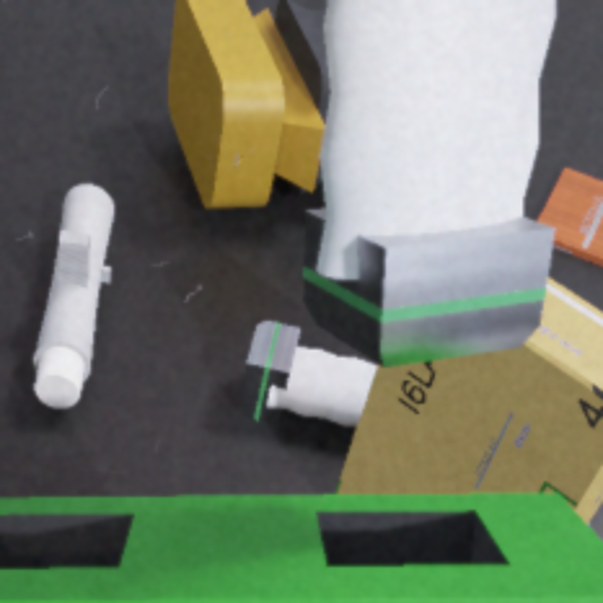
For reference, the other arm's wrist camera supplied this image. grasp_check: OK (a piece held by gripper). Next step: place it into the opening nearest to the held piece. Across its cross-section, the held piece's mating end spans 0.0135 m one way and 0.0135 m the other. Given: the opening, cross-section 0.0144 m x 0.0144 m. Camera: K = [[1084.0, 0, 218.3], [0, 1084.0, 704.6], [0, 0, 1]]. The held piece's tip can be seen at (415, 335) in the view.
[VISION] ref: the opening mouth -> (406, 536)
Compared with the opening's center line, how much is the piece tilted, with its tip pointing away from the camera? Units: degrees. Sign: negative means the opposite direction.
8

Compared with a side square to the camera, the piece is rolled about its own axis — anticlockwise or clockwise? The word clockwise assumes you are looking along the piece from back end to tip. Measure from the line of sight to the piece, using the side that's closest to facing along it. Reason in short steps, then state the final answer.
Across its tip, its midline runs from (348, 345) to (480, 326)
Square to the camera, that would run from (341, 333) to (491, 337)
So it's rolled about 30° anticlockwise
Final answer: Anticlockwise

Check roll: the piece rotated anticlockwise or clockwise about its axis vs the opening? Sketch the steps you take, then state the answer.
Across its tip, its midline runs from (348, 345) to (480, 326)
Matched to the opening, that would run from (341, 337) to (490, 334)
So it's rolled about 21° anticlockwise
Final answer: Anticlockwise

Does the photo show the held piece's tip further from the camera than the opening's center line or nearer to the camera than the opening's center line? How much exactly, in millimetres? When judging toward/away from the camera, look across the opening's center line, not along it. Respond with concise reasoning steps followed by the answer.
Tip at (415, 335), opening at (406, 536)
Gap along the axis ≈ 15.8 mm
Pushed straight in, it lands at (402, 527)
Its miss has a component of 8.9 px further from the camera
Scale that way ≈ 3.69 px/mm
Offset = 8.9 / 3.69 = 2.4 mm
Final answer: 2.4 mm further
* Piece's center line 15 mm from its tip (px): (432, 123)
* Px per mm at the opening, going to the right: 12.0
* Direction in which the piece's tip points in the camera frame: [0.02, 0.81, 0.58]
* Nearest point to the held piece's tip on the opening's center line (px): (419, 340)
